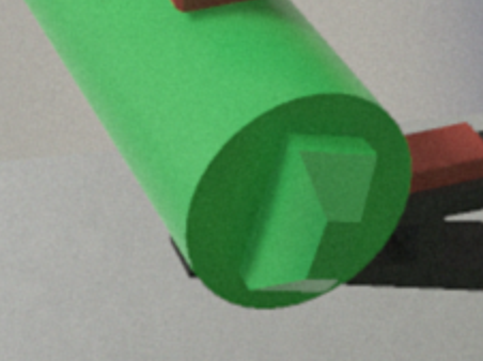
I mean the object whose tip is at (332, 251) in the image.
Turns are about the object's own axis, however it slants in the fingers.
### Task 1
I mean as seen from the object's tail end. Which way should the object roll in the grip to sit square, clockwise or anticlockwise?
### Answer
Clockwise
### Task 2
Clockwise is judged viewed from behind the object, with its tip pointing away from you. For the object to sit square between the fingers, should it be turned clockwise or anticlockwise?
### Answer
Clockwise
